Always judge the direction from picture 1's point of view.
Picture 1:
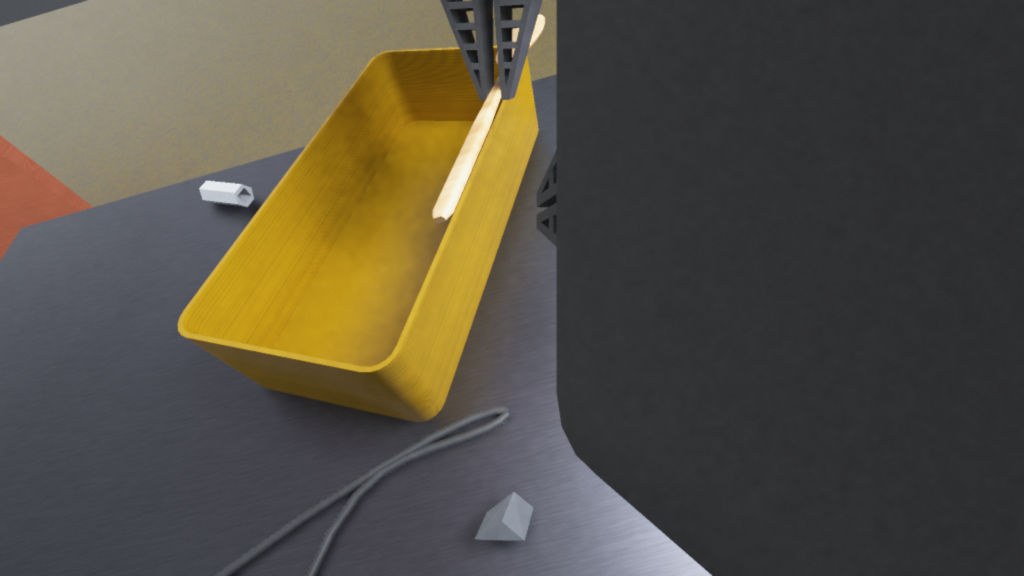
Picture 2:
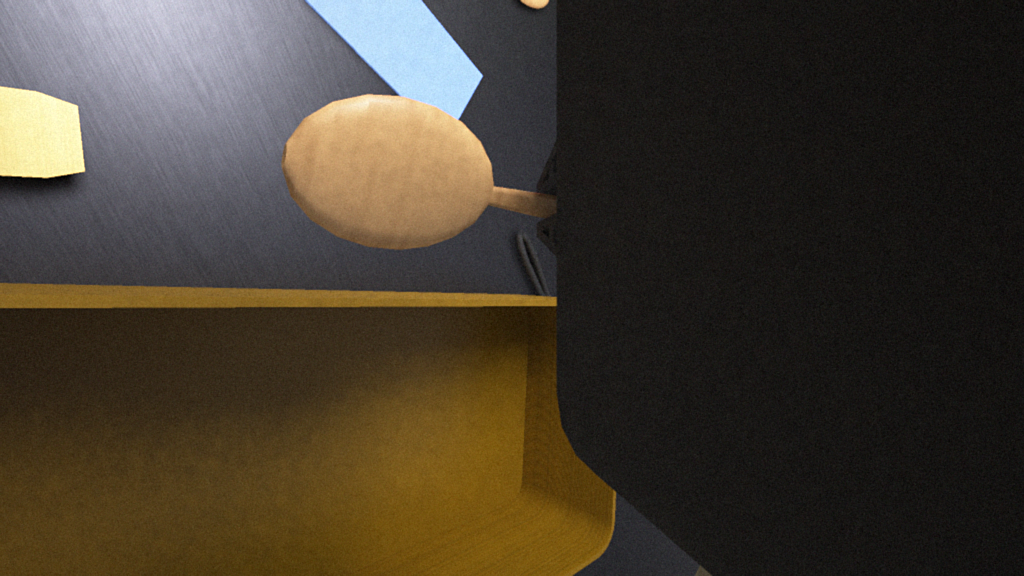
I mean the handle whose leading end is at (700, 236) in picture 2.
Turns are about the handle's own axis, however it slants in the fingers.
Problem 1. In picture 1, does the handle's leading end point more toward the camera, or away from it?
Toward
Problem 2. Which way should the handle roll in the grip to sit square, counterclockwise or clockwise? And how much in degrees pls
25° clockwise
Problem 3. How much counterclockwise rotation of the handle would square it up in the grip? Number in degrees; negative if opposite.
-25
